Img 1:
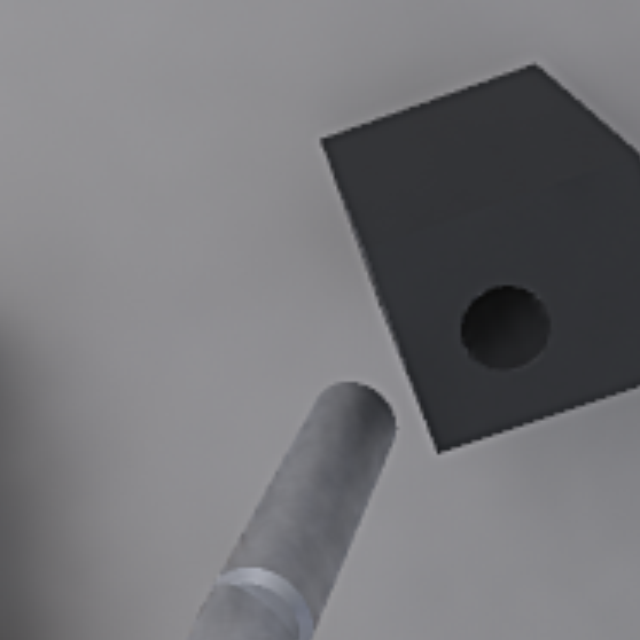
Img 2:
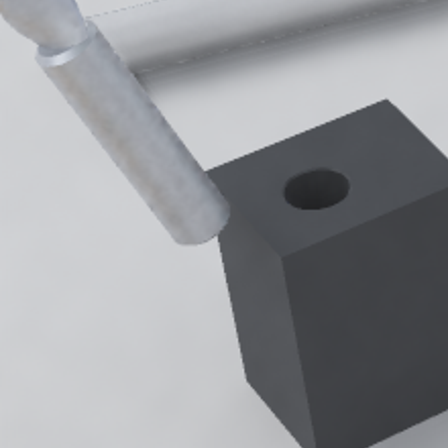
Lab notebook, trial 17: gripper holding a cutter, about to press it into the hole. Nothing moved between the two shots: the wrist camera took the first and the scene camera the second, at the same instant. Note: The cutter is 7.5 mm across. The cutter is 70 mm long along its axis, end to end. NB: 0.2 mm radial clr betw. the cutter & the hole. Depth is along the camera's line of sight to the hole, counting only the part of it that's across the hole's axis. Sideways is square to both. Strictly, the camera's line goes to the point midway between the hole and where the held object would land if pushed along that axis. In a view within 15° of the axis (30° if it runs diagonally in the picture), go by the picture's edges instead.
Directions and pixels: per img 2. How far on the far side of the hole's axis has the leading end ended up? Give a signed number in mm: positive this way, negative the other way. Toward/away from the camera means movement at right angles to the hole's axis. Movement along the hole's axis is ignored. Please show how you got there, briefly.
Img 2: leading end at [204, 226], hole at [317, 188]
Img 1: leading end at [355, 418], hole at [506, 329]
Let g be the gap along the axis, d the offset away from img 2's camera, and s the offset to the right in img 2
s ≈ -13.6 mm
In img 2 it looks -2.2 mm out along the axis: 0.8 g + 0.61 d + 0.02 s = -2.2
In img 1 it looks 0.5 mm out along the axis: 0.45 g - 0.77 d + 0.45 s = 0.5
Solving: g = 2.9 mm, d = -6.9 mm
Final answer: -6.9

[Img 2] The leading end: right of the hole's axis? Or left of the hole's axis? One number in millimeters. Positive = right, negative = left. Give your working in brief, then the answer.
Leading end at [204, 226], hole at [317, 188]
Gap along the axis ≈ 2.8 mm
Pushed straight in, it lands at [208, 244]
Its miss has a component of 117.0 px left
Scale that way ≈ 8.59 px/mm
Offset = 117.0 / 8.59 = 13.6 mm
Final answer: -13.6

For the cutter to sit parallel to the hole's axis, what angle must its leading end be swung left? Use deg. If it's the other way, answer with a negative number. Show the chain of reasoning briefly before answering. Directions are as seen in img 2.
Leading end at [204, 226]
30 mm back along its center line: [69, 47]
If it were straight, that would be at [161, 17]
The difference has a component of 97.0 px left
At about 9.41 px/mm, that's 97.0 / 9.41 = 10.3 mm
Its back end leans asin(10.3 / 30) = 20° that way, so its leading end points right
Final answer: 20

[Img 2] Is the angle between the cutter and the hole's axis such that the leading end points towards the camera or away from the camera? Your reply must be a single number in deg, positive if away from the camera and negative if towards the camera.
0
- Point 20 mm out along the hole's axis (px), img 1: [570, 437]
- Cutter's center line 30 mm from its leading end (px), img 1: [262, 612]
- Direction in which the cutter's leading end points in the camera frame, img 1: [0.34, -0.20, 0.92]
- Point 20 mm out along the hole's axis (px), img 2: [294, 55]
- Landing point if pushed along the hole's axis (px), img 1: [351, 403]

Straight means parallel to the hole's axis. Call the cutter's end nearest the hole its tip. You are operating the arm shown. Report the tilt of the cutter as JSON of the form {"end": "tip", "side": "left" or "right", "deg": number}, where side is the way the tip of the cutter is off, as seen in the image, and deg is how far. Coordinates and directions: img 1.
{"end": "tip", "side": "right", "deg": 18}

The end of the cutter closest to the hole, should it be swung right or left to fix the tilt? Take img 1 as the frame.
It should be swung left.
